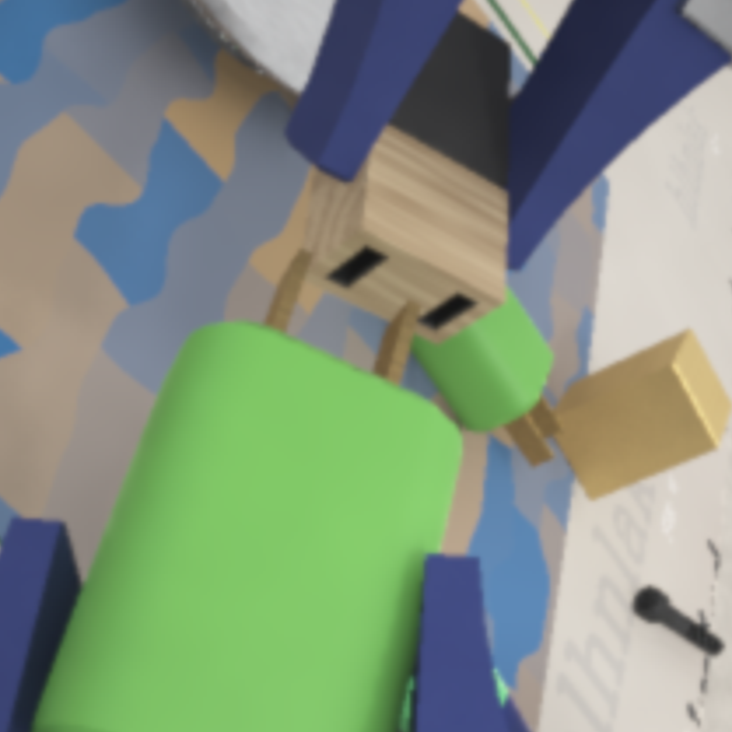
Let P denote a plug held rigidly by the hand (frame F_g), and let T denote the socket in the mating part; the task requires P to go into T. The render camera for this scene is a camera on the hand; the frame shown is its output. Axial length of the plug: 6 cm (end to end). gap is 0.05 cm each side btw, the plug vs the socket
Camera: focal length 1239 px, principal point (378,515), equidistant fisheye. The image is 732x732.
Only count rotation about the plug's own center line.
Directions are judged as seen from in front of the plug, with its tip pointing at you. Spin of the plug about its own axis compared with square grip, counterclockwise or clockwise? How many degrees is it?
Counterclockwise, 22.1 degrees

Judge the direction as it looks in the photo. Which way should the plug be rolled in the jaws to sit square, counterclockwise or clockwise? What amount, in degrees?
Counterclockwise, 22.1 degrees

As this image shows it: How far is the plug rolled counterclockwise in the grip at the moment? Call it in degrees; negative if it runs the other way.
-22.1
